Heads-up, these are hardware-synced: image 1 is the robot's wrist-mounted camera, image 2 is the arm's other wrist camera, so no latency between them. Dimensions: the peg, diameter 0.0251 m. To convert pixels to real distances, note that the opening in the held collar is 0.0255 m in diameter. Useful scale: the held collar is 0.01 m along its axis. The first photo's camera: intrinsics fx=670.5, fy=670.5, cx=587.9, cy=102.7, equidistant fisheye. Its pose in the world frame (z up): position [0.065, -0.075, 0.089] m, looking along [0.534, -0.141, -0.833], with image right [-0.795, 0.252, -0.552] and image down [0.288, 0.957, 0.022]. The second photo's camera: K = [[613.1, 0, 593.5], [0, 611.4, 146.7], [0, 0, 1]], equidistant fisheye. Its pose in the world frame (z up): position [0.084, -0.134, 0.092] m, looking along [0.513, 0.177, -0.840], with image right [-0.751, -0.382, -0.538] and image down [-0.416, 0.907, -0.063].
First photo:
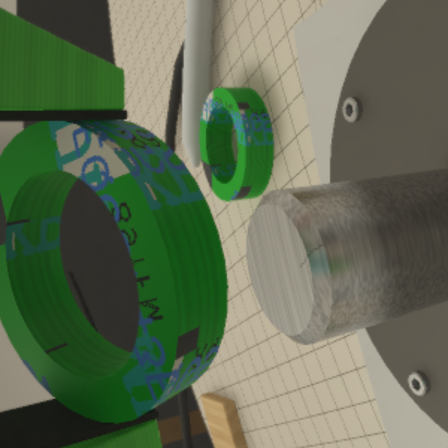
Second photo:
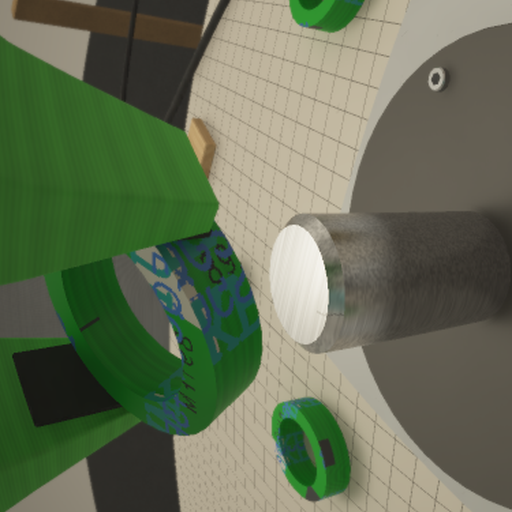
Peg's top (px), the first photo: [276, 270]
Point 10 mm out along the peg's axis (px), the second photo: [246, 289]
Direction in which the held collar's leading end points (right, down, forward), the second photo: [0.16, -0.26, 0.95]

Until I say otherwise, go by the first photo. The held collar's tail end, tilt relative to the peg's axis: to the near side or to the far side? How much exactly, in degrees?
29° to the near side

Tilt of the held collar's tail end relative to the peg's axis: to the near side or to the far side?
Near side
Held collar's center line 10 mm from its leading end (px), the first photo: [67, 276]
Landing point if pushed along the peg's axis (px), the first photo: [283, 234]
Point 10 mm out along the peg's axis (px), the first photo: [221, 281]
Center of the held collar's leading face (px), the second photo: [165, 286]

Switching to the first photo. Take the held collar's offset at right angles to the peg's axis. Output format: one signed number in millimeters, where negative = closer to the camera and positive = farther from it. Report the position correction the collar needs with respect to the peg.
4.7

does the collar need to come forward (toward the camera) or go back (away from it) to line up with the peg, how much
back, 4.7 mm
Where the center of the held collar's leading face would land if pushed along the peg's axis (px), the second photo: [315, 276]
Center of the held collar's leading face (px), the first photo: [119, 260]
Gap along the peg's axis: 26.6 mm
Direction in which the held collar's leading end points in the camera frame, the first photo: [0.07, 0.00, 1.00]
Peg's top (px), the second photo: [296, 284]

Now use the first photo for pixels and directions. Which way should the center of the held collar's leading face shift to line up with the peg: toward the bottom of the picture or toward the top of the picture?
Down

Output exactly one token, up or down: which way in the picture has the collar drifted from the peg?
up

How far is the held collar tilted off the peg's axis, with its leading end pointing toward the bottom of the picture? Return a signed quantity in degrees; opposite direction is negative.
-6

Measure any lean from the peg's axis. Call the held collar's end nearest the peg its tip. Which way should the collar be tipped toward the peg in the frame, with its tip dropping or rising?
dropping

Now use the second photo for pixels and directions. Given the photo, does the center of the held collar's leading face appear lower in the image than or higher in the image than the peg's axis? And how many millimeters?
1.1 mm higher

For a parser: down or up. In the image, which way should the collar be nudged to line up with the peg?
down
